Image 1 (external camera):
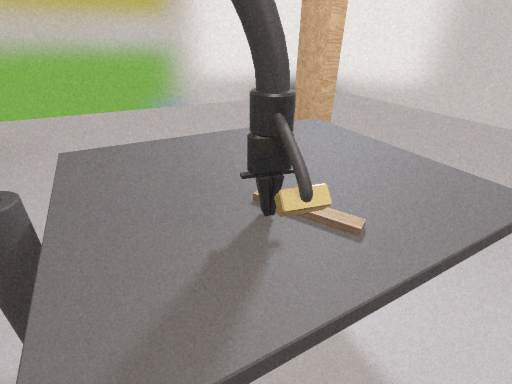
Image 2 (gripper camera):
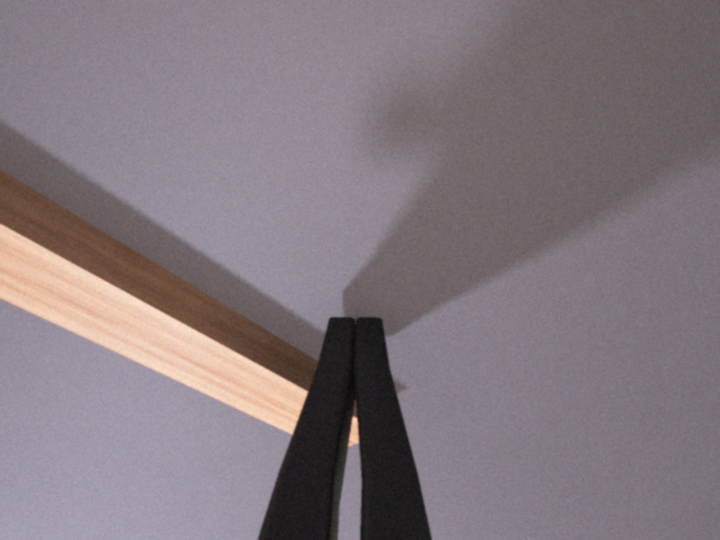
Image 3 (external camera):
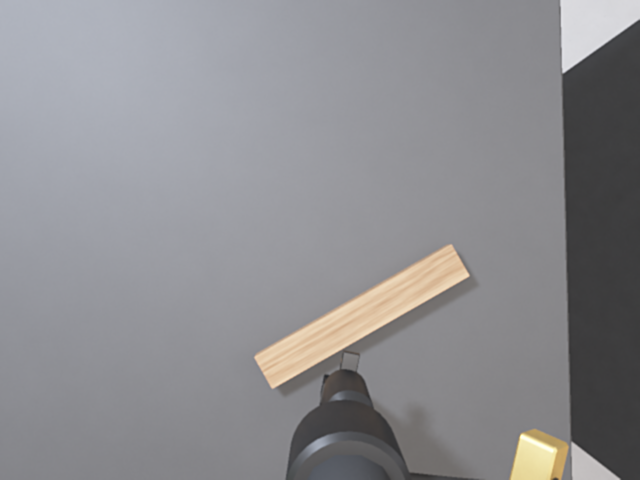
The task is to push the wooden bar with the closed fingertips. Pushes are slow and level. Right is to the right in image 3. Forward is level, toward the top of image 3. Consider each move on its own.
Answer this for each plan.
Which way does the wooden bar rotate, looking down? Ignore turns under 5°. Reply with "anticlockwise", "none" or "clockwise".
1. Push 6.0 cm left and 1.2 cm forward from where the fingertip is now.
clockwise
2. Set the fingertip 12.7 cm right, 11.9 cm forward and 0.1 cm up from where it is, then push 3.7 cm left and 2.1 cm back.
none
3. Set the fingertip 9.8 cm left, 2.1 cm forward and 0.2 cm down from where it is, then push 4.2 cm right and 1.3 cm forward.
none
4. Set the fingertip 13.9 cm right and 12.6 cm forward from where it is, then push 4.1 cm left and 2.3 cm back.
none
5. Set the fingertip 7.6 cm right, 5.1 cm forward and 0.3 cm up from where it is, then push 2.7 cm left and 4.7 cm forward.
anticlockwise
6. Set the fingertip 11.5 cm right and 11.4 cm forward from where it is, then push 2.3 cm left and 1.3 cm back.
none
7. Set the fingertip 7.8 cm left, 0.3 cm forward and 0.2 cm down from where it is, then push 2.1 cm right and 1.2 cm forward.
none
